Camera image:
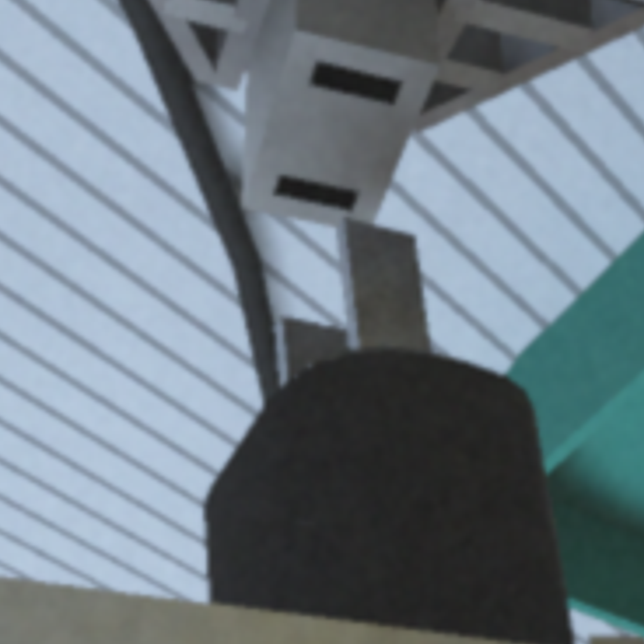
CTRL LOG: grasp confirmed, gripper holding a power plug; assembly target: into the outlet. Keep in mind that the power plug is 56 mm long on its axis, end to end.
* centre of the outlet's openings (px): [335, 140]
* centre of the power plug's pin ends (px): [342, 278]
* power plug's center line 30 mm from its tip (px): [379, 600]
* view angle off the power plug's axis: 51°
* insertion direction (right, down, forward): [-0.02, -0.89, 0.45]
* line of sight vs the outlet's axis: 43°
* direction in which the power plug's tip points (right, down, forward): [-0.11, -0.91, 0.41]
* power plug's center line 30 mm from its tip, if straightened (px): [344, 593]
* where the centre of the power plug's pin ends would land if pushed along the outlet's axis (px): [341, 154]
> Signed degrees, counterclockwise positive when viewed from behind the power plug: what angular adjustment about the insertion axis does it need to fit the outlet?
+9
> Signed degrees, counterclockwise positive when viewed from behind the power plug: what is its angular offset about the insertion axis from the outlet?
-9
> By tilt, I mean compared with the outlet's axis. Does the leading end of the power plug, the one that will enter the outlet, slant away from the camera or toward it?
toward
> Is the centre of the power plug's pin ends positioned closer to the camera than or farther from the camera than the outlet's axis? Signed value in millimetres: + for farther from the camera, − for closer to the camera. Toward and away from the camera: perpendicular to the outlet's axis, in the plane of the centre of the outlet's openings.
2
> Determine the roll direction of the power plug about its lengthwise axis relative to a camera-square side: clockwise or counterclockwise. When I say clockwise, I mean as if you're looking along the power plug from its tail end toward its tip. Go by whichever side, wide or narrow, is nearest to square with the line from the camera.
clockwise
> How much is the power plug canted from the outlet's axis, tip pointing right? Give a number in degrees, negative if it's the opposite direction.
-5
